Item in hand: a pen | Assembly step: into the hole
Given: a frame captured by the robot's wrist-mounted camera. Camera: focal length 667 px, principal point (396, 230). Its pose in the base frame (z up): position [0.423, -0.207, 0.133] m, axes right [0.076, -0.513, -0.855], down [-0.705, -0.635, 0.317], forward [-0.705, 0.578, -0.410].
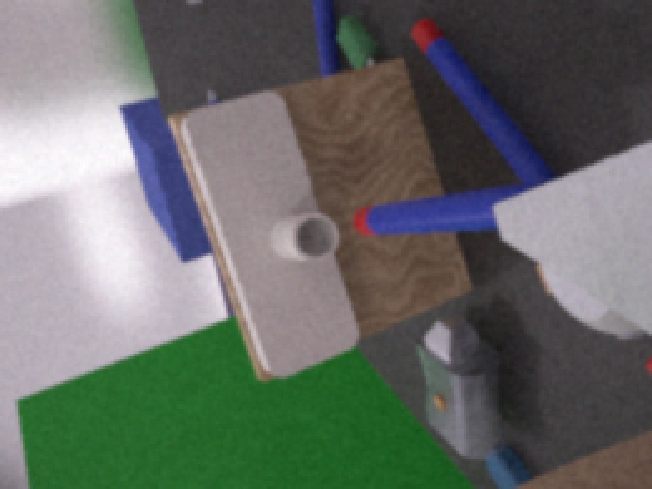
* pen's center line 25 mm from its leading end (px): (401, 217)

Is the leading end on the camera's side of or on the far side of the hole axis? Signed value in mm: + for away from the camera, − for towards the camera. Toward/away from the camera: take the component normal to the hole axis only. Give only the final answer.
13.1

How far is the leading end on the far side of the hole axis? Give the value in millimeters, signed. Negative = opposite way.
13.1
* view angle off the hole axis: 18.3 degrees
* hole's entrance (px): (315, 237)
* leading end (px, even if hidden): (365, 221)
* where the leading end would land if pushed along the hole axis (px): (353, 222)

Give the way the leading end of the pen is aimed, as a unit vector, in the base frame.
[-0.68, 0.73, 0.02]

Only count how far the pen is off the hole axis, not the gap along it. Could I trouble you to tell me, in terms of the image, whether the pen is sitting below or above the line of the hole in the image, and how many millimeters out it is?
Above, 4.0 mm

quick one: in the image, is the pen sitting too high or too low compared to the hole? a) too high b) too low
a

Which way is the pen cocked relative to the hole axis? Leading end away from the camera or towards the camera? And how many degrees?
1.0 degrees towards

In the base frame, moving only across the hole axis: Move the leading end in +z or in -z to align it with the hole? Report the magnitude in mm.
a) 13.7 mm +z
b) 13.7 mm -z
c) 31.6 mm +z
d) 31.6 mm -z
a
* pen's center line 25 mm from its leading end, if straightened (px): (400, 218)
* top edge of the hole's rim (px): (314, 217)

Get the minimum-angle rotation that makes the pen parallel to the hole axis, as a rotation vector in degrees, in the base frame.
[-1, -1, 0]
